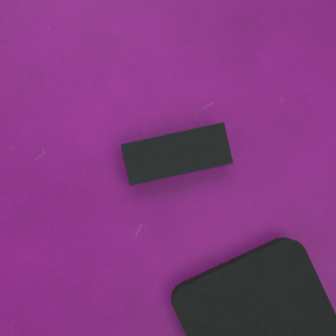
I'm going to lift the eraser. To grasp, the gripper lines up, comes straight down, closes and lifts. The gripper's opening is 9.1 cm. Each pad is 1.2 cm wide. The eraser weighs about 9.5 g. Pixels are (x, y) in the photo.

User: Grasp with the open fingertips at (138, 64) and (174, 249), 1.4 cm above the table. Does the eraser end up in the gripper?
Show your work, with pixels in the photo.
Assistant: Way in: clear.
Between the pads: nothing. They close 0.3 cm short of it.
Answer: No.
